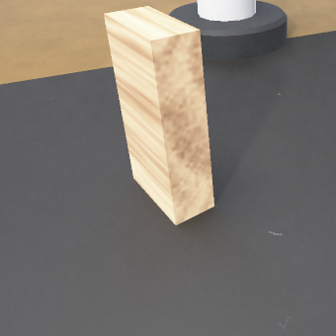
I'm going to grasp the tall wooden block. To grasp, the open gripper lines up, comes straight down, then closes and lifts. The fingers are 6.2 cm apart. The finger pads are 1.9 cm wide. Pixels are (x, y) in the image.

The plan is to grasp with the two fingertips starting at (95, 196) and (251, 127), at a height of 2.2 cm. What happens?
It's held firmly, and lifts cleanly.
